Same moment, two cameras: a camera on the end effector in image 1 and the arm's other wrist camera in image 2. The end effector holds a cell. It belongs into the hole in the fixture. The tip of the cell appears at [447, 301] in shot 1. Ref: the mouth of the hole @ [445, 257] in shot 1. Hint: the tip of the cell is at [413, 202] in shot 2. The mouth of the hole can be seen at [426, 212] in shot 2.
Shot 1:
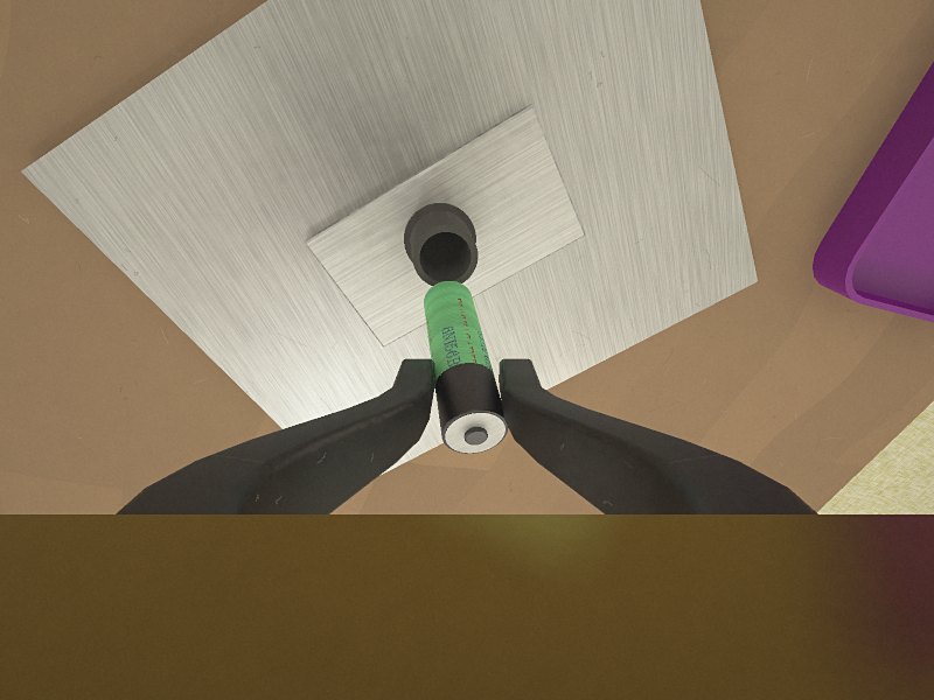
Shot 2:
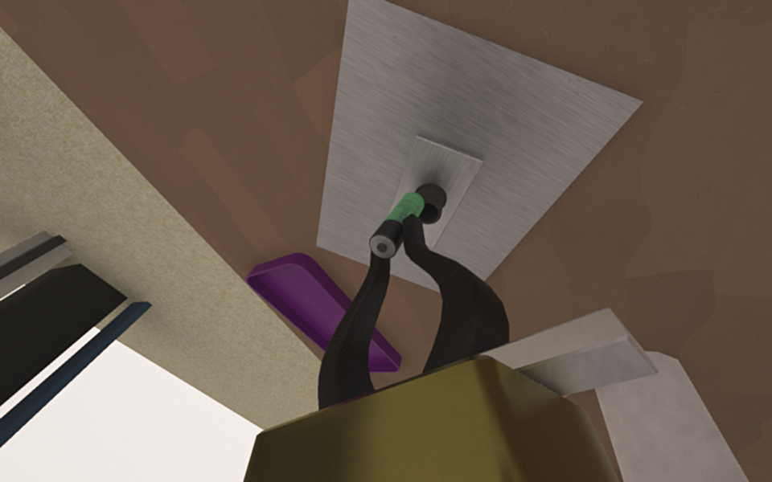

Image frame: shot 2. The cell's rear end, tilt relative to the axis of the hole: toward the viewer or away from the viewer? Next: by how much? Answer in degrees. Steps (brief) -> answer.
Tip at [413, 202]
50 mm back along its center line: [382, 247]
If it were straight, that would be at [395, 259]
The difference has a component of 7.1 px toward the viewer
At about 1.47 px/mm, that's 7.1 / 1.47 = 4.8 mm
Its rear end leans asin(4.8 / 50) = 6° that way, so its tip points away from the viewer
=> 6° toward
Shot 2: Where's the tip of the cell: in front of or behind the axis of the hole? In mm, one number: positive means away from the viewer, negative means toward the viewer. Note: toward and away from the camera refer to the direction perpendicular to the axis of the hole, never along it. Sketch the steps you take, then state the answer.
Shot 2: tip at [413, 202], hole at [426, 212]
Shot 1: tip at [447, 301], hole at [445, 257]
Let g be the gap along the axis, d the offset away from shot 2's camera, and s the offset to the right in shot 2
s ≈ -9.8 mm
In shot 2 it looks -4.4 mm out along the axis: 0.58 g + 0.81 d + 0.04 s = -4.4
In shot 1 it looks -3.0 mm across the axis (right is positive): 0.93 d - 0.37 s = -3.0
Solving: g = 3.0 mm, d = -7.1 mm
=> -7.1
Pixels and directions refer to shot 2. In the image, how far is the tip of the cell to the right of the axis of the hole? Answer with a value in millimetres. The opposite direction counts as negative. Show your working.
Tip at [413, 202], hole at [426, 212]
Gap along the axis ≈ 3.1 mm
Pushed straight in, it lands at [413, 199]
Its miss has a component of 15.6 px to the left
Scale that way ≈ 1.59 px/mm
Offset = 15.6 / 1.59 = 9.8 mm
=> -9.8
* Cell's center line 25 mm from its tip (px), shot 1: [459, 357]
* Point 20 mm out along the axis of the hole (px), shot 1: [453, 283]
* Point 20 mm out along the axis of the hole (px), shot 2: [422, 232]
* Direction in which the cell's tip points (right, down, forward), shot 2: [0.36, -0.51, 0.78]
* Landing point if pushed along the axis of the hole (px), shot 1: [446, 297]
